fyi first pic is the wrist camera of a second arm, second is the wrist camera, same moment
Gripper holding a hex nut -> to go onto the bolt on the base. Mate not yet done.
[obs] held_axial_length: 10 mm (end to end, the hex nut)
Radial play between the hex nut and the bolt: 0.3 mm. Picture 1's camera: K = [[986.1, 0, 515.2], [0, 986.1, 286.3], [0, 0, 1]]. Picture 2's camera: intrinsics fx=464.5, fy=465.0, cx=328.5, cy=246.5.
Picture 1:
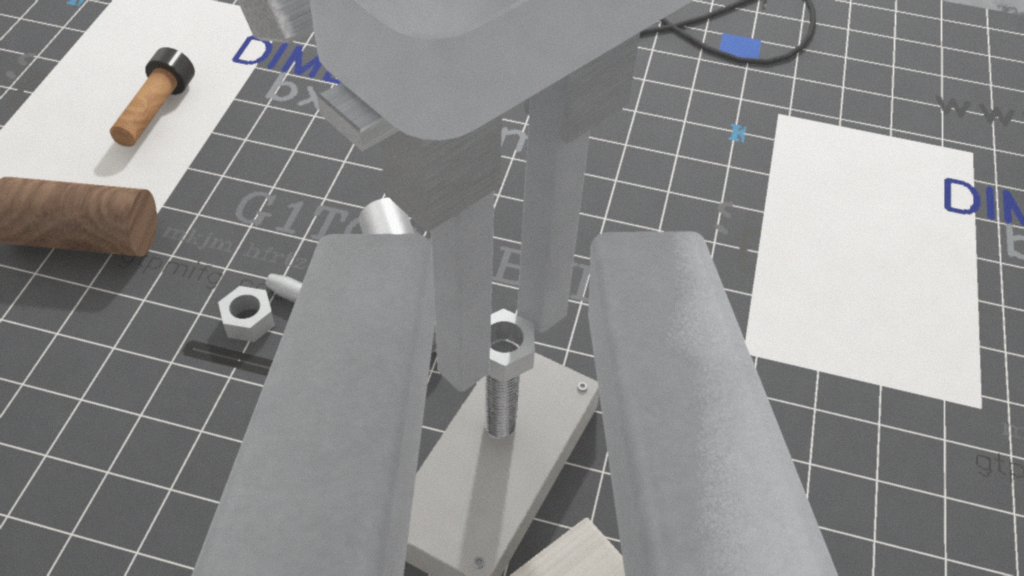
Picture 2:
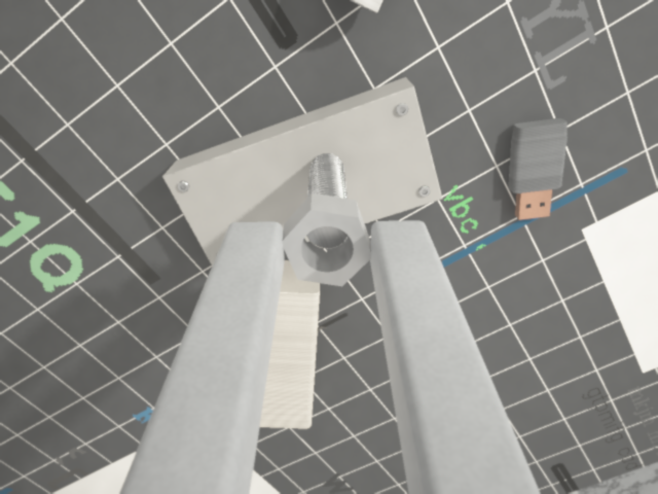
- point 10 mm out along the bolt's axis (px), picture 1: [504, 337]
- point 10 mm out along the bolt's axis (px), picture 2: [327, 248]
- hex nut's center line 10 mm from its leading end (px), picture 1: [504, 337]
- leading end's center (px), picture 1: [503, 354]

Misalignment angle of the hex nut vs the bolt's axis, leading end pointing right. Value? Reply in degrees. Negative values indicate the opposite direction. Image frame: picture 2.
0
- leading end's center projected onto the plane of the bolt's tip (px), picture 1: [503, 354]
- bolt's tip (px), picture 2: [327, 229]
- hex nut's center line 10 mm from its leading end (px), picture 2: [327, 249]
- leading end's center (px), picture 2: [327, 230]
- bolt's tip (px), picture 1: [503, 354]
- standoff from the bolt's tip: 0.2 mm
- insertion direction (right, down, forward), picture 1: [-0.04, 0.62, 0.79]
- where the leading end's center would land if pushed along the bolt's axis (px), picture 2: [327, 229]
